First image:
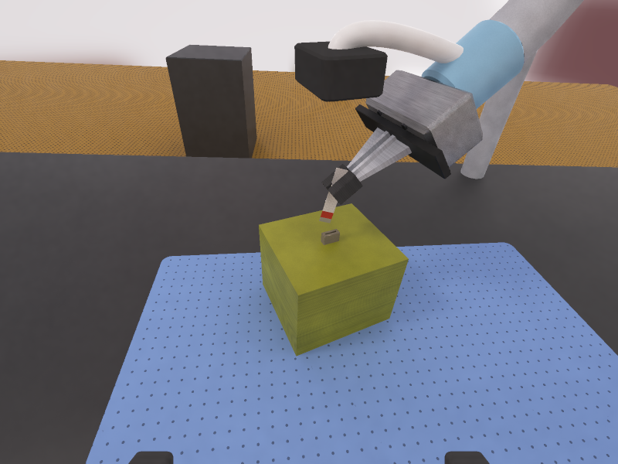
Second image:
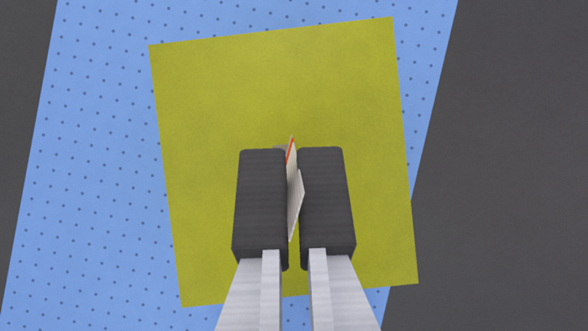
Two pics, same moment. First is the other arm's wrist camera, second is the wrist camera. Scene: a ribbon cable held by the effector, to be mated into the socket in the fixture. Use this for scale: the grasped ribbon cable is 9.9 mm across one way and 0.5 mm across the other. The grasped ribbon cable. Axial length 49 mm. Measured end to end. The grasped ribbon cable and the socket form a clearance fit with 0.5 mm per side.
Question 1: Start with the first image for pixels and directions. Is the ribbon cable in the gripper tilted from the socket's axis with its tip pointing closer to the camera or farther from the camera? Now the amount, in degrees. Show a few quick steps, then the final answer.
Tip at (324, 221)
30 mm back along its center line: (335, 190)
If it were straight, that would be at (327, 191)
The difference has a component of 3.0 px farther from the camera
At about 0.63 px/mm, that's 3.0 / 0.63 = 4.8 mm
Its tail end leans asin(4.8 / 30) = 9° that way, so its tip points closer to the camera
Final answer: 9° closer

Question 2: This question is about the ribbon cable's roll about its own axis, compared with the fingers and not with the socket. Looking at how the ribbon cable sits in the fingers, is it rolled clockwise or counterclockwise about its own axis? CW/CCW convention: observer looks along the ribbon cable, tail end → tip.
Clockwise

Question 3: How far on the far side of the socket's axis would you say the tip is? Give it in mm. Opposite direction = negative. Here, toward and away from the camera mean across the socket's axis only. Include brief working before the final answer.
Tip at (324, 221), socket at (330, 232)
Gap along the axis ≈ 11.3 mm
Pushed straight in, it lands at (323, 232)
Its miss has a component of 0.5 px closer to the camera
Scale that way ≈ 0.69 px/mm
Offset = 0.5 / 0.69 = 0.7 mm
Final answer: -0.7

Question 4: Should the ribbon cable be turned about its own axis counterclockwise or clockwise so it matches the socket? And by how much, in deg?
21° counterclockwise
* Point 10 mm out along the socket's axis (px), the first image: (331, 223)
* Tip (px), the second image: (288, 149)
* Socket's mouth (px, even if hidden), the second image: (283, 166)
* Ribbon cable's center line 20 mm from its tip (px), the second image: (290, 168)
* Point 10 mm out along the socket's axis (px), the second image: (282, 167)
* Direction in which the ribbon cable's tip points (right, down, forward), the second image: [-0.05, -0.30, 0.95]
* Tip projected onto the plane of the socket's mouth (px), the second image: (288, 149)

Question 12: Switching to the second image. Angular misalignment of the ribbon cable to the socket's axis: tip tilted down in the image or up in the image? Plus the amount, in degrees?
15° up
